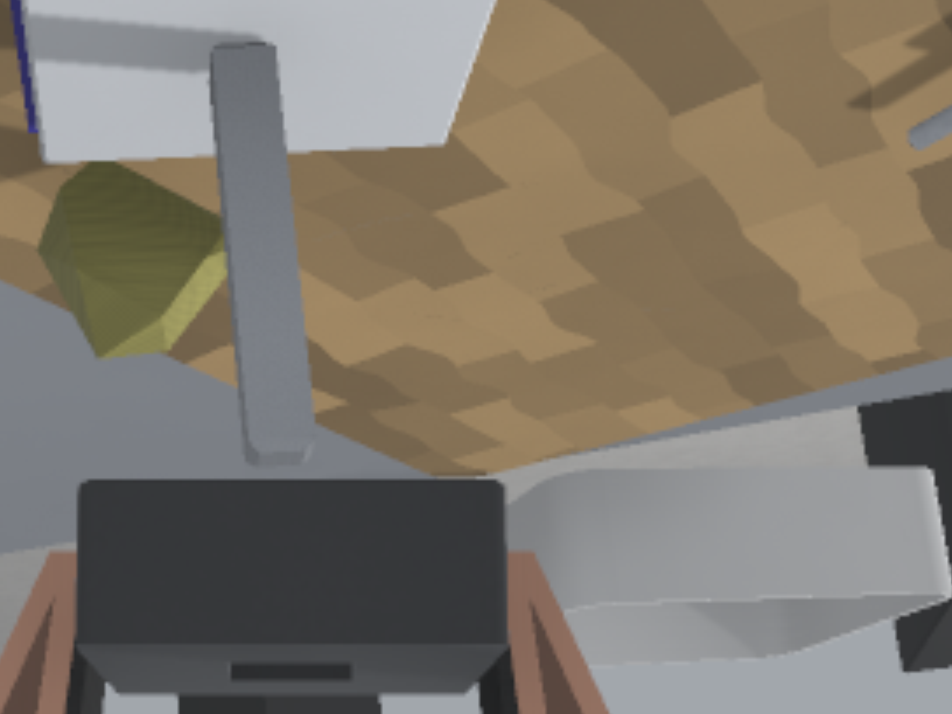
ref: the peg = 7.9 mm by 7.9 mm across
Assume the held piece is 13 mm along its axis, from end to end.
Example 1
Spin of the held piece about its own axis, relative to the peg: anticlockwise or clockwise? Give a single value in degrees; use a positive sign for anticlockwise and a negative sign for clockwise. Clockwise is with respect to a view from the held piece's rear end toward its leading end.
5

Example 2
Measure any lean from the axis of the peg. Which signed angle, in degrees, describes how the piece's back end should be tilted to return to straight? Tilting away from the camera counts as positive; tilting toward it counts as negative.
-2°

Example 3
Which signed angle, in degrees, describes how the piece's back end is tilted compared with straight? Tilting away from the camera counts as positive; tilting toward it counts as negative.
+2°

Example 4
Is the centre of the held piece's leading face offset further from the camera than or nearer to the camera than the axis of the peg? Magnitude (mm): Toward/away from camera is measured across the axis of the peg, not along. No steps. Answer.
nearer, 42 mm

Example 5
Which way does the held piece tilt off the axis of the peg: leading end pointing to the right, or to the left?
right

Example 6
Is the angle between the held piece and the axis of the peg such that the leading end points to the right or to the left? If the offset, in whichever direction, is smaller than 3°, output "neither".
right

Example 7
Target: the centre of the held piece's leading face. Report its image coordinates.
(291, 526)

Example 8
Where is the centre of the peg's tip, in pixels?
(280, 459)

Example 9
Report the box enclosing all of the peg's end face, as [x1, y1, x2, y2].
[256, 450, 306, 467]

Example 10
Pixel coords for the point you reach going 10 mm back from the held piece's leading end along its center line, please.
(291, 636)

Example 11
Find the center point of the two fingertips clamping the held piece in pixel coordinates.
(291, 595)

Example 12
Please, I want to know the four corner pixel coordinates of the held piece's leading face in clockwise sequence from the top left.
(75, 478), (508, 478), (462, 564), (121, 564)

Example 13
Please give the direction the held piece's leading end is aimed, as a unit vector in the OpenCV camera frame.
[0.00, -0.99, 0.14]

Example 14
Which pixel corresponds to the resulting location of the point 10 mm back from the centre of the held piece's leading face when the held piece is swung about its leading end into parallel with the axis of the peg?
(302, 635)

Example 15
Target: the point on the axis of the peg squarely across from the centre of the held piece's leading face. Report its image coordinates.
(297, 621)
